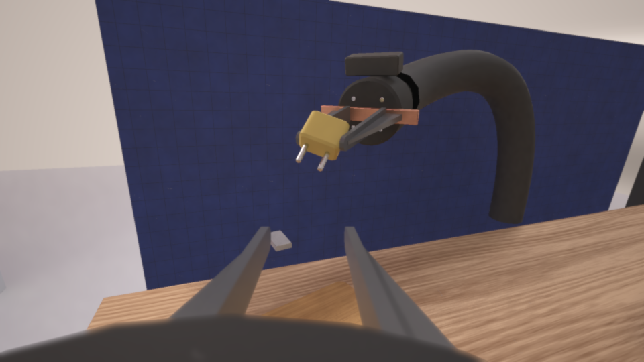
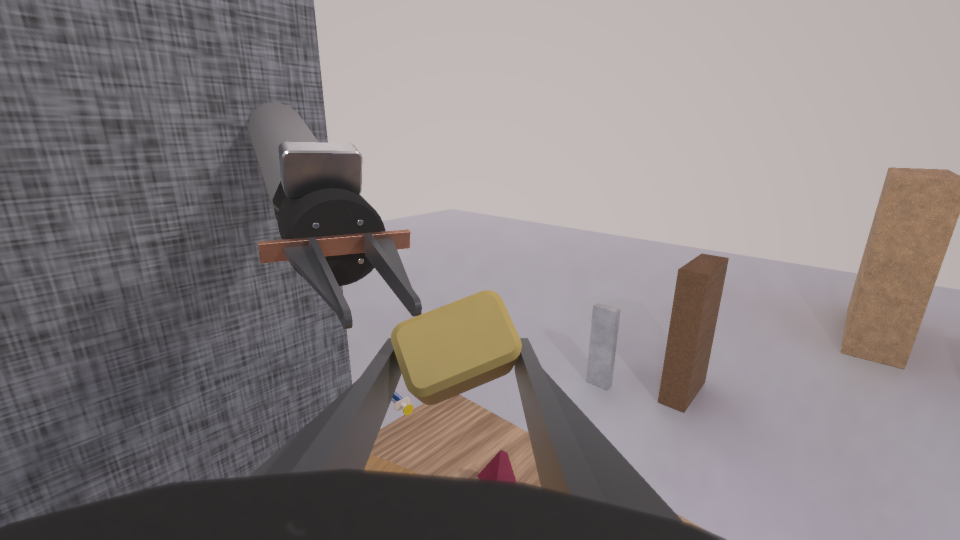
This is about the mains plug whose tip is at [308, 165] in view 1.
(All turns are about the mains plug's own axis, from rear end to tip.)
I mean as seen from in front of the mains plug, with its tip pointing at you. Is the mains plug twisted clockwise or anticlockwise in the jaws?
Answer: Clockwise

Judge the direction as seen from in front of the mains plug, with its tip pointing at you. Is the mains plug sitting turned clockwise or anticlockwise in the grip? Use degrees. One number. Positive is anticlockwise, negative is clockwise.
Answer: -22

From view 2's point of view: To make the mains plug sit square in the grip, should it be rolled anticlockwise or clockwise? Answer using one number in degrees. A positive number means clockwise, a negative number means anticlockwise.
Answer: 22

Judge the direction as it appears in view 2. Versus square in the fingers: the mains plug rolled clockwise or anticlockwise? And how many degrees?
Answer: Anticlockwise, 22°

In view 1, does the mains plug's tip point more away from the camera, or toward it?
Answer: Toward
